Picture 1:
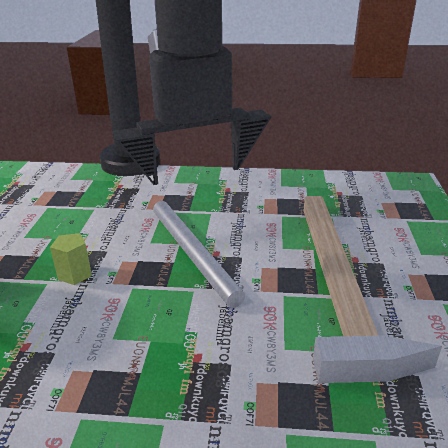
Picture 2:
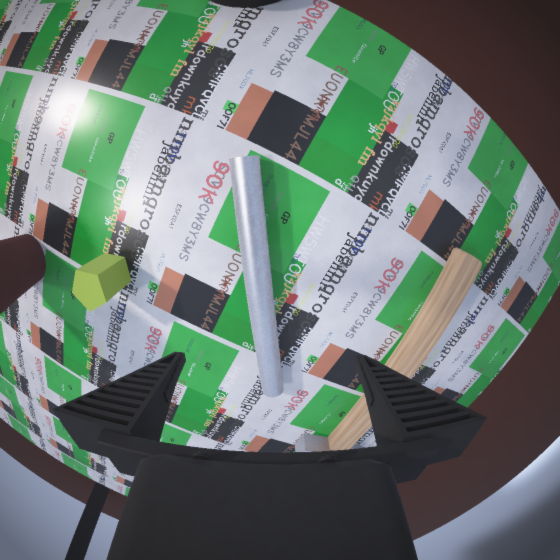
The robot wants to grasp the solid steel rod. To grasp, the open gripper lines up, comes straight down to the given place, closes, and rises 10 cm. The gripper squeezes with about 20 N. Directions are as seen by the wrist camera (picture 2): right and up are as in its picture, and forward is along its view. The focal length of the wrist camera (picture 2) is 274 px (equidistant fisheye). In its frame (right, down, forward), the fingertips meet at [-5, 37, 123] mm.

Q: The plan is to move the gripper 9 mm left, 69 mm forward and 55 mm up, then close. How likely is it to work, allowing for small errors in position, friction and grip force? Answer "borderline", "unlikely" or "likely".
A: borderline

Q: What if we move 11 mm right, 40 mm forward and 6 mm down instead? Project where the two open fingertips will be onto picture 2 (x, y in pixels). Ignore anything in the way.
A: [225, 348] and [354, 349]

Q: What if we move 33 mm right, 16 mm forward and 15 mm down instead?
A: [256, 377] and [400, 373]

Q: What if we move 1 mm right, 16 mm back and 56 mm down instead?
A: [188, 469] and [354, 472]

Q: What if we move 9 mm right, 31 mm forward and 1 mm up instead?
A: [217, 341] and [355, 342]

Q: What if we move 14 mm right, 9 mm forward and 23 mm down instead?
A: [219, 395] and [372, 394]

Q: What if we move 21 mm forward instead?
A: [198, 346] and [344, 348]

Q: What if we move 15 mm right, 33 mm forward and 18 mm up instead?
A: [227, 312] and [365, 313]

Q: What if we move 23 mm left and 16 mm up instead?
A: [141, 322] and [307, 328]
